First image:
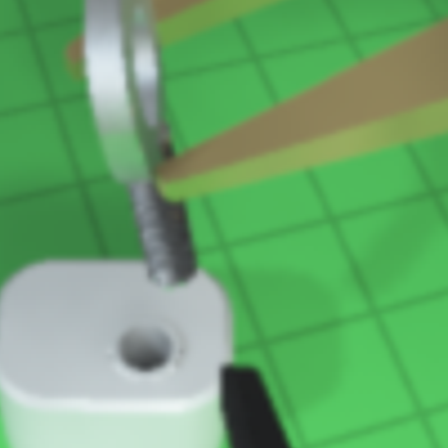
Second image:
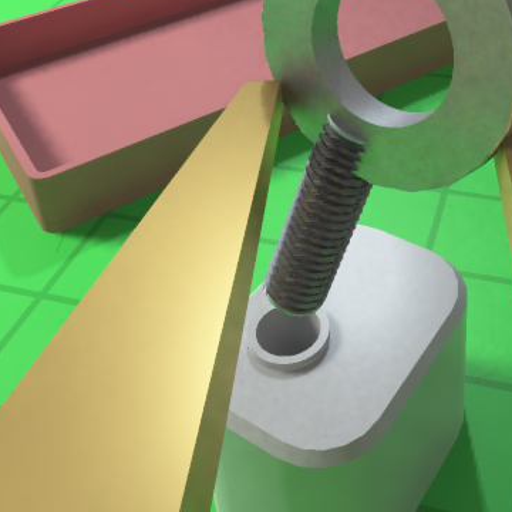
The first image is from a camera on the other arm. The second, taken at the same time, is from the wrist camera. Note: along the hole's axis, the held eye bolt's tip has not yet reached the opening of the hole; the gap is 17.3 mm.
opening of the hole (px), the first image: [145, 347]
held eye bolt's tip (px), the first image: [174, 272]
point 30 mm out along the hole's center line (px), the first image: [146, 265]
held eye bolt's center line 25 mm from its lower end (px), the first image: [150, 168]
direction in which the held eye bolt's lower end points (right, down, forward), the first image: [0.19, 0.80, 0.57]
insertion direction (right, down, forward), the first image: [0.00, 0.61, 0.79]
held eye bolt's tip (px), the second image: [294, 291]
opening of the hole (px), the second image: [288, 329]
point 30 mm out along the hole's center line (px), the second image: [273, 191]
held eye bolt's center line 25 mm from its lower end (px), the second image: [342, 166]
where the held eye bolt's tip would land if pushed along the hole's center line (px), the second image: [301, 369]
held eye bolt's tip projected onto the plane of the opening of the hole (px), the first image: [172, 319]

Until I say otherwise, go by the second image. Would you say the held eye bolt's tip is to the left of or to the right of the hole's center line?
right

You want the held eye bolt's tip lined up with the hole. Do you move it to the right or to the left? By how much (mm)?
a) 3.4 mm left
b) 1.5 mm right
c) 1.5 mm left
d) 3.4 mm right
c

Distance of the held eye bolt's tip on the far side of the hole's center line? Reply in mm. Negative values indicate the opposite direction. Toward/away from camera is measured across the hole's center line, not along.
-8.5

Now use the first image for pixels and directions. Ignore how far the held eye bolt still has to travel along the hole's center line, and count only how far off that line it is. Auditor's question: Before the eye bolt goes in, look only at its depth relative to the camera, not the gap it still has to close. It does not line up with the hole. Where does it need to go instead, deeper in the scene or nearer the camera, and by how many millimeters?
Nearer the camera, 6.9 mm

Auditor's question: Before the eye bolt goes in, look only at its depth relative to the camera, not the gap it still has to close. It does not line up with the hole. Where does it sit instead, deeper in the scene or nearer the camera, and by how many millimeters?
Deeper in the scene, 6.9 mm
